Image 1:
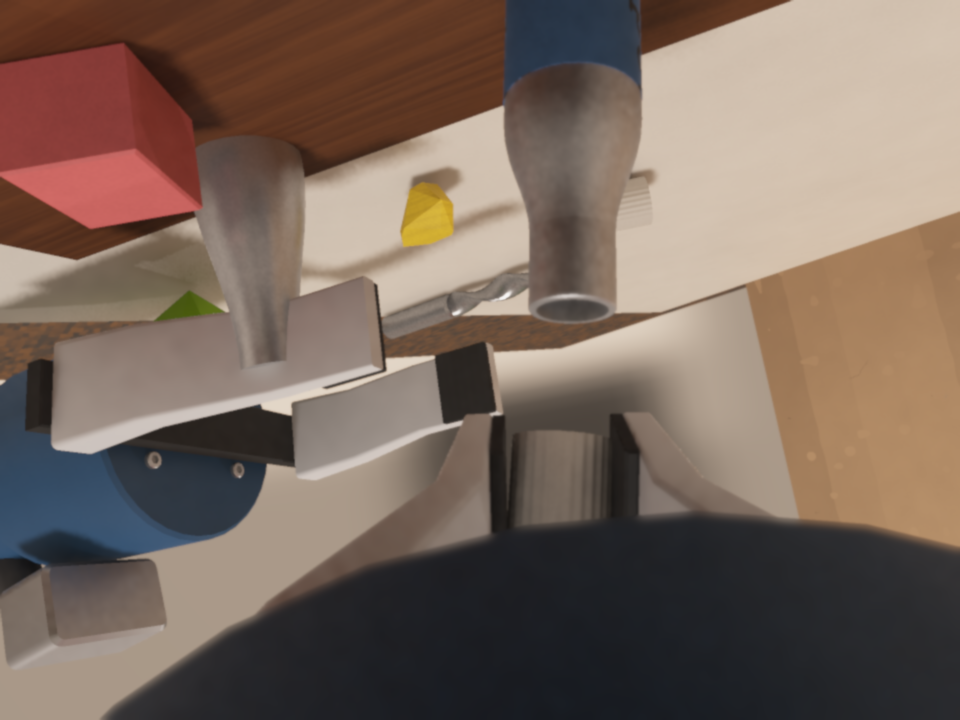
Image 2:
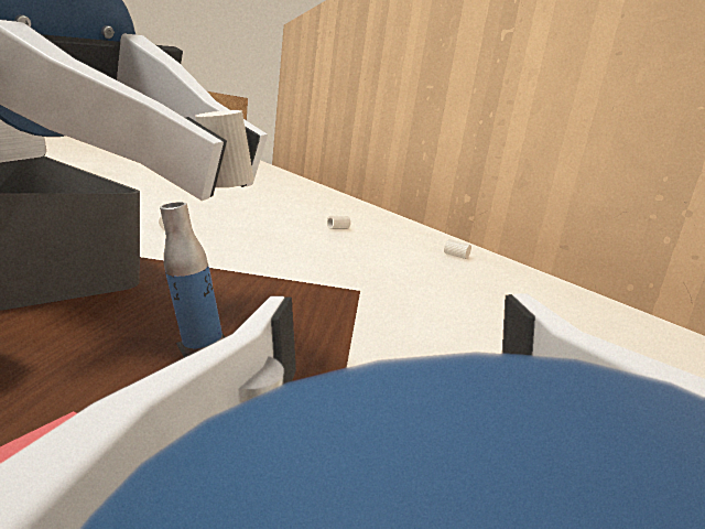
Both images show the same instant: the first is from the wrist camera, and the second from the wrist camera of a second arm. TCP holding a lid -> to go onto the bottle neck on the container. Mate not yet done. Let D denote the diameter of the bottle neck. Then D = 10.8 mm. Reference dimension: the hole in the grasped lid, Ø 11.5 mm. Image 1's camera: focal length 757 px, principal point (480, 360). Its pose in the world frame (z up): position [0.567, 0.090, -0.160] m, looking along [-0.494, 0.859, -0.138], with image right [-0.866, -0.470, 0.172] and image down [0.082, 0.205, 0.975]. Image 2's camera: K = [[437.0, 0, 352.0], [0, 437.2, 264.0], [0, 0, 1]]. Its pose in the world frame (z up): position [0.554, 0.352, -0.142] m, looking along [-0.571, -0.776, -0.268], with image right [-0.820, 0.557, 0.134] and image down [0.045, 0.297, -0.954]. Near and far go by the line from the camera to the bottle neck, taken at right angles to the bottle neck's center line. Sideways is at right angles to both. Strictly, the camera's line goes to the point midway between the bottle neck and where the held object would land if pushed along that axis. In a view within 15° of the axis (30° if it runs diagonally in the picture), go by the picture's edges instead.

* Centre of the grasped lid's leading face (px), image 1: (562, 438)
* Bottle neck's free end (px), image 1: (572, 310)
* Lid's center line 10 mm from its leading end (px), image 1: (559, 502)
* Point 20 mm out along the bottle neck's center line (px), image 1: (572, 475)
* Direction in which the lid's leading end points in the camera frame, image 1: [0.07, -0.97, 0.24]
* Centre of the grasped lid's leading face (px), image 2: (232, 182)
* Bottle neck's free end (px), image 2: (173, 205)
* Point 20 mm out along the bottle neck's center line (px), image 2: (162, 156)
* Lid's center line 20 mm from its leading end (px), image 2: (221, 126)
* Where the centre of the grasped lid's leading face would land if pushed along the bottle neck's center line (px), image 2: (236, 210)
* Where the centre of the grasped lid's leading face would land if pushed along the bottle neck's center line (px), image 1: (562, 372)
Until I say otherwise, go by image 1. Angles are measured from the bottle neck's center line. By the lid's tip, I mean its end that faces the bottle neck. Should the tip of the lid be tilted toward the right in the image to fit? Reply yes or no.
no
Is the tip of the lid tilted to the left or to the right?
The tip is tilted to the right.
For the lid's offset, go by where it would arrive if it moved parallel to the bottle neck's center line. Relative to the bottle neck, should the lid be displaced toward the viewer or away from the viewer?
Toward the viewer
